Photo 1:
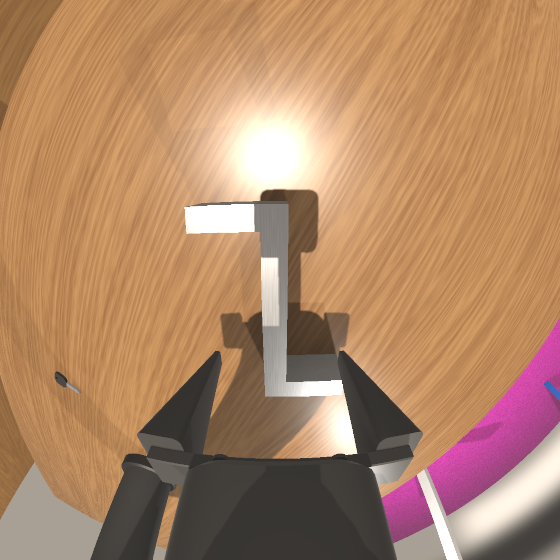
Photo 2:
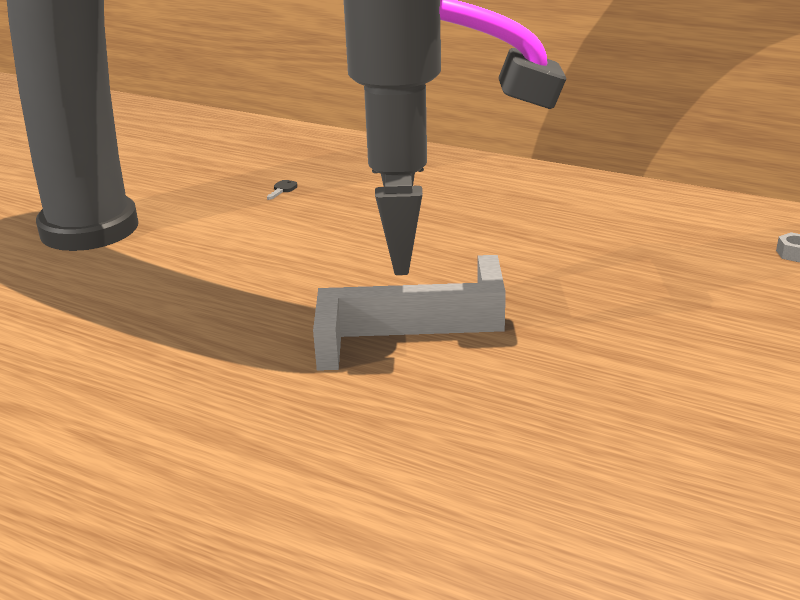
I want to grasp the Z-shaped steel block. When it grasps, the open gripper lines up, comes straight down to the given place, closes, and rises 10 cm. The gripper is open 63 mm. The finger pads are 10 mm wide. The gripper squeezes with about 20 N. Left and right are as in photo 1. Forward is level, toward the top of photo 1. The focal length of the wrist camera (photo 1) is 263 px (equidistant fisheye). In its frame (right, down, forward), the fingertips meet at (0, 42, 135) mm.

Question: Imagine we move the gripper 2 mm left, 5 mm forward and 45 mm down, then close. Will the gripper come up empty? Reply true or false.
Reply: false

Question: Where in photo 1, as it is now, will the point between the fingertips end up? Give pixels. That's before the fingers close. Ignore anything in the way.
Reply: (276, 311)
